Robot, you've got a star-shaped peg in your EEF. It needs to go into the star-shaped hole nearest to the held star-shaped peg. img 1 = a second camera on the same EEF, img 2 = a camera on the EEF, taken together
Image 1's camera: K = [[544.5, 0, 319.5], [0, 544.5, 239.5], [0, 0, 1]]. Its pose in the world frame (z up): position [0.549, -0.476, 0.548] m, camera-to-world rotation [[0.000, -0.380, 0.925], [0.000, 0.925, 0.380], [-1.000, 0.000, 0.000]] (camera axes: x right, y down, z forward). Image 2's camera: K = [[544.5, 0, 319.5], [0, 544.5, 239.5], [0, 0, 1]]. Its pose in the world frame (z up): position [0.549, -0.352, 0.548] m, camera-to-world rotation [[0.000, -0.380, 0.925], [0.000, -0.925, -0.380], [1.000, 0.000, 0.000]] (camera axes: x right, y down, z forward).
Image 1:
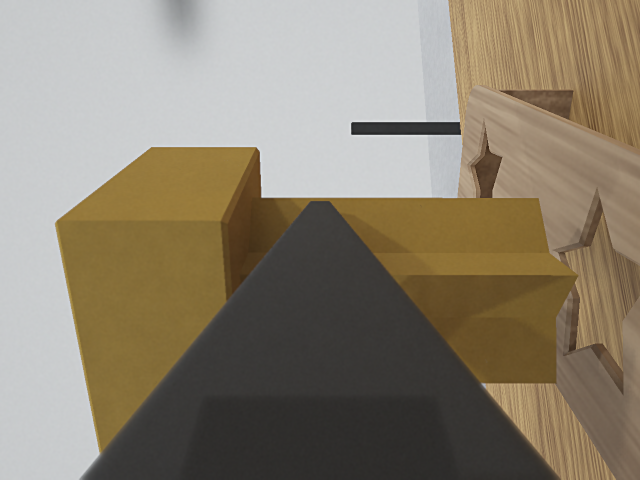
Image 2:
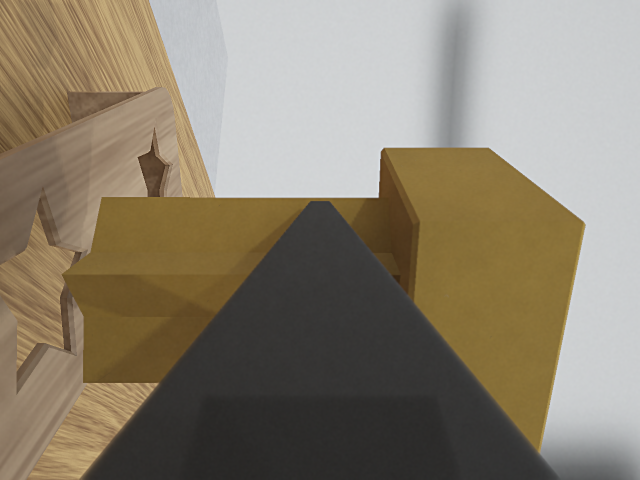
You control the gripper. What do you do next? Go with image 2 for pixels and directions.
It's lined up and straight, so push it straight in.
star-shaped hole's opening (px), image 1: [593, 291]
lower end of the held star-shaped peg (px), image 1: [535, 291]
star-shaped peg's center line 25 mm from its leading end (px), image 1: [433, 291]
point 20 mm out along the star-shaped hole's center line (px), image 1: [511, 291]
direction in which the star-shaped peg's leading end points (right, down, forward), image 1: [1.00, 0.00, 0.00]
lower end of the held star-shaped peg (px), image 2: [104, 290]
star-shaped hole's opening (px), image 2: [46, 290]
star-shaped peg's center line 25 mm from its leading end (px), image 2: [206, 290]
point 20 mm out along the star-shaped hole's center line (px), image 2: [128, 290]
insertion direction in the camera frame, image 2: [-1.00, 0.00, 0.00]
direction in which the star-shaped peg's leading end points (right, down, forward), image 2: [-1.00, 0.00, 0.00]
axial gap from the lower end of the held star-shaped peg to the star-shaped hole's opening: 14.0 mm
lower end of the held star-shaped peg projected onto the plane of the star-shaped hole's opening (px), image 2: [46, 290]
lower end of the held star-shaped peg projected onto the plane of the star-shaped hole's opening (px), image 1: [592, 291]
